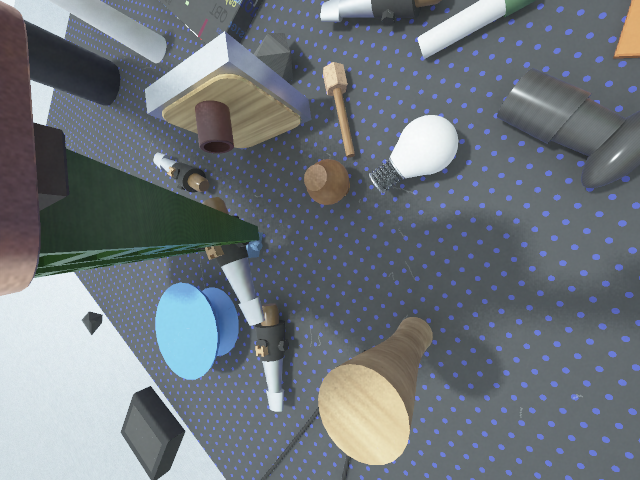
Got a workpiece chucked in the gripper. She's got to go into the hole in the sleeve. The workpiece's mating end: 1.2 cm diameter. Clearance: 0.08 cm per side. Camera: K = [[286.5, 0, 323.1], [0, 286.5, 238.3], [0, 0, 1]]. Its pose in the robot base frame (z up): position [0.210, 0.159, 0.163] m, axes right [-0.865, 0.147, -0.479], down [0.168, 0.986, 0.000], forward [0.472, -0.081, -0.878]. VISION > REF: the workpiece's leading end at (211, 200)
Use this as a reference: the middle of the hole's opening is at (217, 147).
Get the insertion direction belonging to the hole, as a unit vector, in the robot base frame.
[0.00, -1.00, 0.00]
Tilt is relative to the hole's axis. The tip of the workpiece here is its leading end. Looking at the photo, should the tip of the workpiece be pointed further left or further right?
It should be pointed further right.
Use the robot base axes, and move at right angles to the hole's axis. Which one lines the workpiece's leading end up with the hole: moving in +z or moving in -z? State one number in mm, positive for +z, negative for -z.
-4
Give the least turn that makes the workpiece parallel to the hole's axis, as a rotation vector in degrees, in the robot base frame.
[9, 0, -10]
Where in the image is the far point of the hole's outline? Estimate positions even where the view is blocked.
(217, 152)
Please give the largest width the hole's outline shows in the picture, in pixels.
26 px
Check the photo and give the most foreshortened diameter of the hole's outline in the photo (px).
11 px
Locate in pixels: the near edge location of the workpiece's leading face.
(211, 198)
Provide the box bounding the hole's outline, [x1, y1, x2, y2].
[203, 141, 230, 152]
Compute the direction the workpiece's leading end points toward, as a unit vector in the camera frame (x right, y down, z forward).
[-0.36, -0.93, 0.03]
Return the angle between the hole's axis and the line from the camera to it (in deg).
66°
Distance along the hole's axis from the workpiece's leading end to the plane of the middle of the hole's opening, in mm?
29 mm
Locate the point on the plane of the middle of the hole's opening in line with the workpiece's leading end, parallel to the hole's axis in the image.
(205, 147)
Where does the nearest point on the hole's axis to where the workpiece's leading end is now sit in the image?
(223, 199)
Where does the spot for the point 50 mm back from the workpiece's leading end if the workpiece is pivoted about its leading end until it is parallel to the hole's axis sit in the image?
(222, 294)
